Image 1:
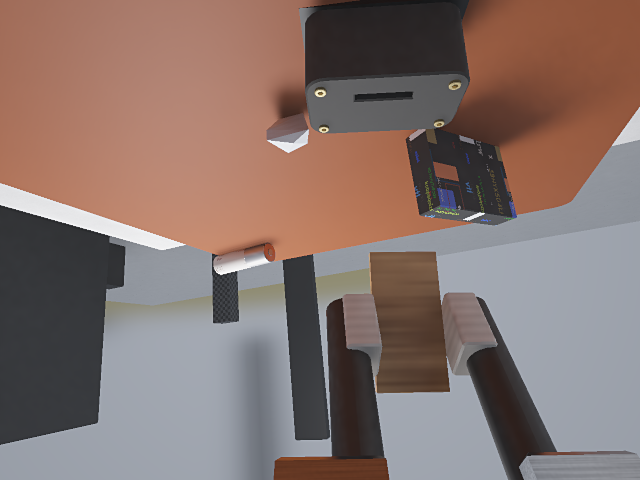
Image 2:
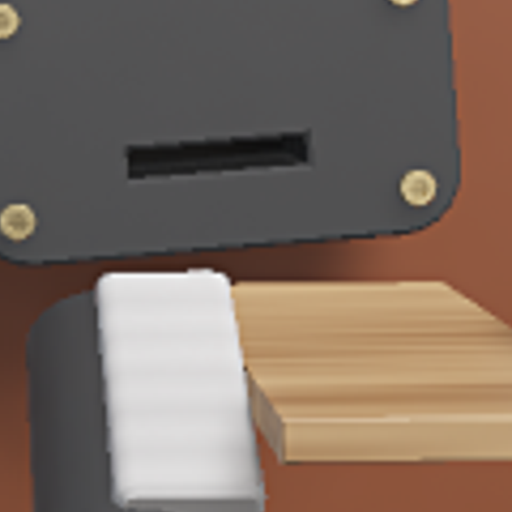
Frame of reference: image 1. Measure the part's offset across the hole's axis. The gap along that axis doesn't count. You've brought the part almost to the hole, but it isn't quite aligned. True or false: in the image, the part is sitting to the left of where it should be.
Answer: False
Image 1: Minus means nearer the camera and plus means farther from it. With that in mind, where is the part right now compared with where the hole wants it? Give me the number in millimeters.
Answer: -4.4 mm
